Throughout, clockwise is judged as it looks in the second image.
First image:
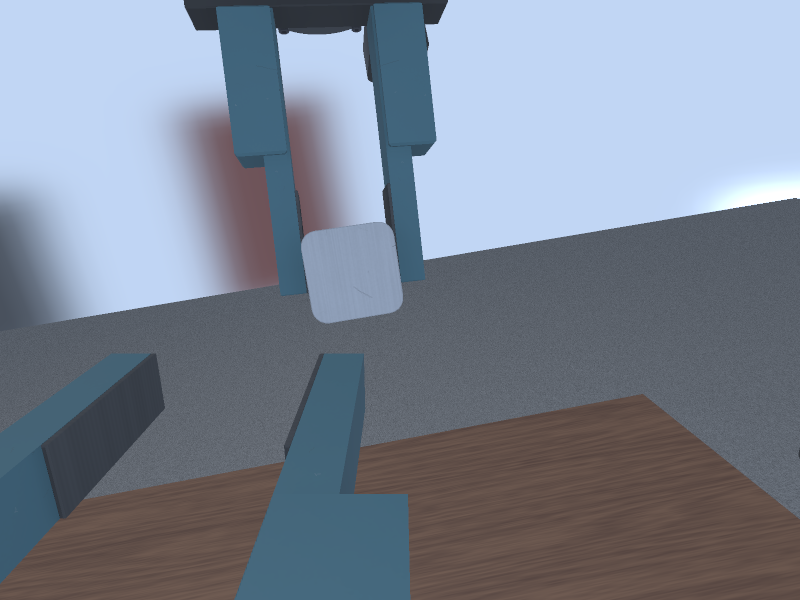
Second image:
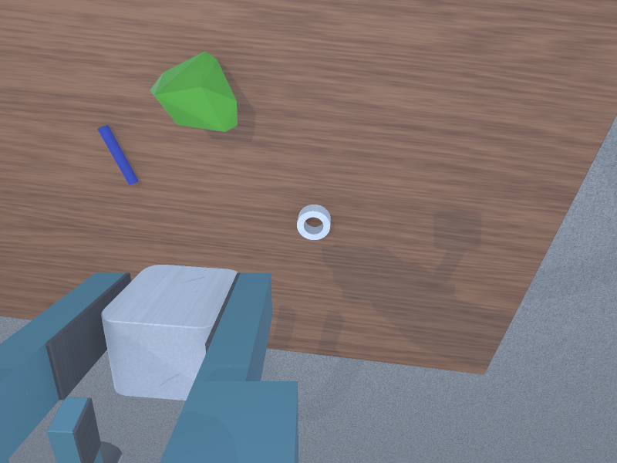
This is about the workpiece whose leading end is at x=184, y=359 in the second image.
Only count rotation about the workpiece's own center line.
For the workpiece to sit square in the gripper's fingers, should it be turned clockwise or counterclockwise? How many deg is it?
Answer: 3° counterclockwise

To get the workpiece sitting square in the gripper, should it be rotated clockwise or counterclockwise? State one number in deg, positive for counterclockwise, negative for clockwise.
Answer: 3
